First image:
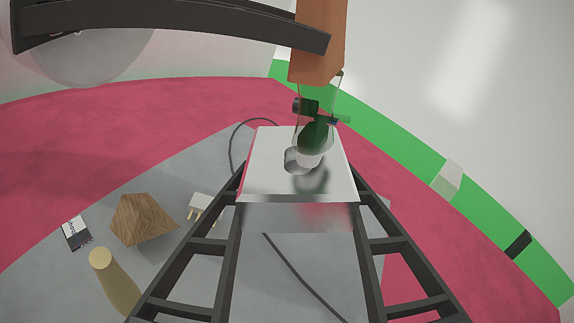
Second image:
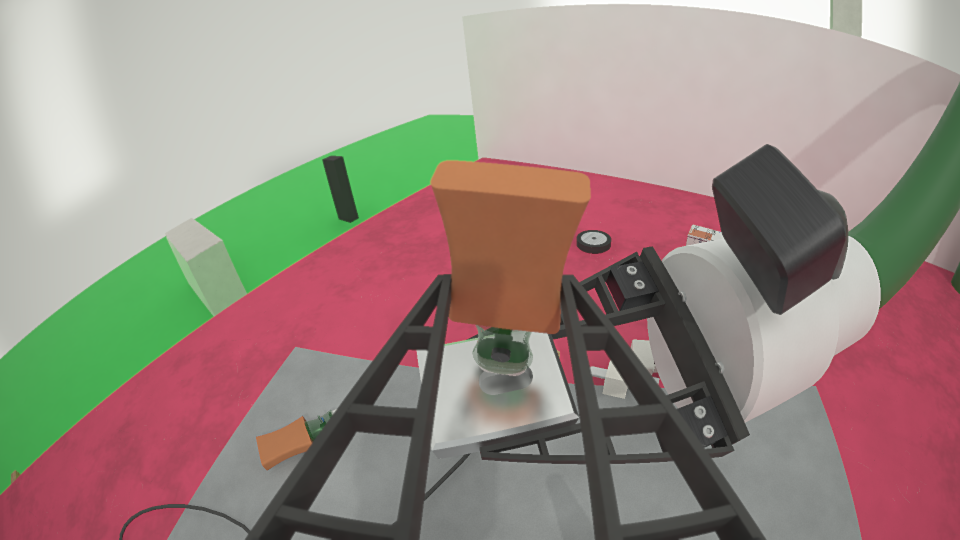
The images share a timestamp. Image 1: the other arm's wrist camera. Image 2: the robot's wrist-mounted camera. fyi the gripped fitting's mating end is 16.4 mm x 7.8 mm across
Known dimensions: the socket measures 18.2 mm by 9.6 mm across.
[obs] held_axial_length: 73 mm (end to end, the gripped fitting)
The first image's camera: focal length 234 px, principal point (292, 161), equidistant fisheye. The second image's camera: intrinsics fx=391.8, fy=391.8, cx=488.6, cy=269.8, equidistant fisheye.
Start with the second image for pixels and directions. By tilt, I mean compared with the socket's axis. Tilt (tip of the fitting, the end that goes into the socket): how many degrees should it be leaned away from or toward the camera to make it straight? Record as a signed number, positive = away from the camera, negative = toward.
3°
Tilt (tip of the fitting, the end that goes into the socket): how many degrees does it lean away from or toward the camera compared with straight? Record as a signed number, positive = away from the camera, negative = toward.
-3°
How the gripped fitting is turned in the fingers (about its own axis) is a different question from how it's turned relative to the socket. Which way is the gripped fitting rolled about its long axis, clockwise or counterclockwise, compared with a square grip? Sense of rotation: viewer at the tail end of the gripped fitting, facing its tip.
Clockwise
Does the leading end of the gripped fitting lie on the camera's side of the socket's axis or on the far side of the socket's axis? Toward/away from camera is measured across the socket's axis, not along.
Far side
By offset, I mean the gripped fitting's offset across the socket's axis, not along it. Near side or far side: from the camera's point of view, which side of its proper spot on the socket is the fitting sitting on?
Far side
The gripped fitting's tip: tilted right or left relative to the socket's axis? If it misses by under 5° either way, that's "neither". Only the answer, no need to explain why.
neither
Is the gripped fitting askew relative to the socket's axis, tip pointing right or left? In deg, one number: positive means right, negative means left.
-1
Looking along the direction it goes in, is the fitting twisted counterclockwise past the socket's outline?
No.
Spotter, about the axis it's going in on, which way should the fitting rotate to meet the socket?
Counterclockwise
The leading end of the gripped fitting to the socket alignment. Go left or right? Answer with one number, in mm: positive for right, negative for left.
1.3
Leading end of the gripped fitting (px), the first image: (311, 155)
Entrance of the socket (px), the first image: (297, 158)
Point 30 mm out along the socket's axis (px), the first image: (298, 73)
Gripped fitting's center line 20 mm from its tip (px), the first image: (317, 101)
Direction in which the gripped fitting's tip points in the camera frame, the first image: [-0.04, 0.80, 0.59]
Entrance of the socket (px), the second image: (505, 378)
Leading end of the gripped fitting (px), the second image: (502, 364)
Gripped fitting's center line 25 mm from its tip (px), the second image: (504, 322)
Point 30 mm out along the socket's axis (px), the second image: (507, 334)
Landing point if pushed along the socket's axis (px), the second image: (502, 366)
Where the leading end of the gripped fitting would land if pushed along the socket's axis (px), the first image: (311, 158)
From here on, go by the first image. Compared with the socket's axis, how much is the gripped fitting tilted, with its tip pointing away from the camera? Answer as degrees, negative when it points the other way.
2
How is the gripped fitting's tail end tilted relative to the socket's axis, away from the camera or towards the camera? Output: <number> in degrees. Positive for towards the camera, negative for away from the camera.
2
